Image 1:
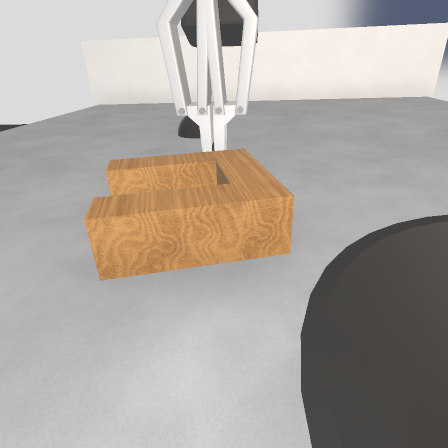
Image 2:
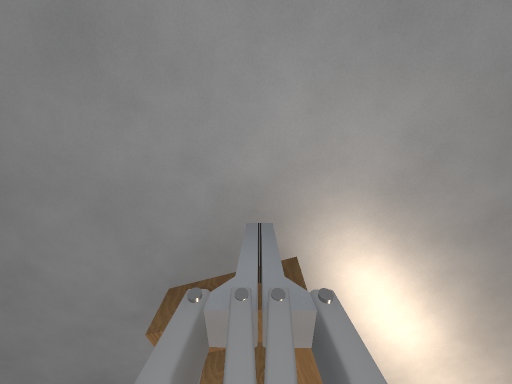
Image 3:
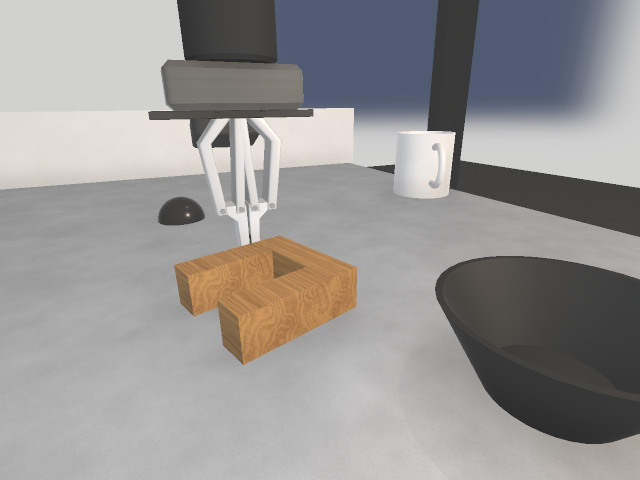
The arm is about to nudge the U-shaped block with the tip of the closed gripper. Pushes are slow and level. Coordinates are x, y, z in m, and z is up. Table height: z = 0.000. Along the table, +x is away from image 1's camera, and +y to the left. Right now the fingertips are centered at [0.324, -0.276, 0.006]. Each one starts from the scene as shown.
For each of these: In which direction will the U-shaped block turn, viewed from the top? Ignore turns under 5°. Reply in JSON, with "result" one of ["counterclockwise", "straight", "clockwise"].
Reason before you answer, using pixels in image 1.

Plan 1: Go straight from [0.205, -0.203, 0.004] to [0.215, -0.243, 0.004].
Center of mass: [198, 198]
Path: [57, 260] to [145, 248]
Looking along the push, its line passes 0.029 m right of the center of mass.
Pushing on the right turns it counterclockwise.
Answer: {"result": "counterclockwise"}

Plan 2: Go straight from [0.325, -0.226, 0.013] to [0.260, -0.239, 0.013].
Center of mass: [198, 198]
Path: [152, 166] to [152, 197]
Looking along the push, its line passes 0.027 m right of the center of mass.
Pushing on the right turns it counterclockwise.
Answer: {"result": "counterclockwise"}

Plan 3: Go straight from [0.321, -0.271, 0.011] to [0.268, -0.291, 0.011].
Center of mass: [198, 198]
Path: [208, 169] to [236, 193]
Looking along the push, its line passes 0.028 m left of the center of mass.
Pushing on the left turns it clockwise.
Answer: {"result": "clockwise"}
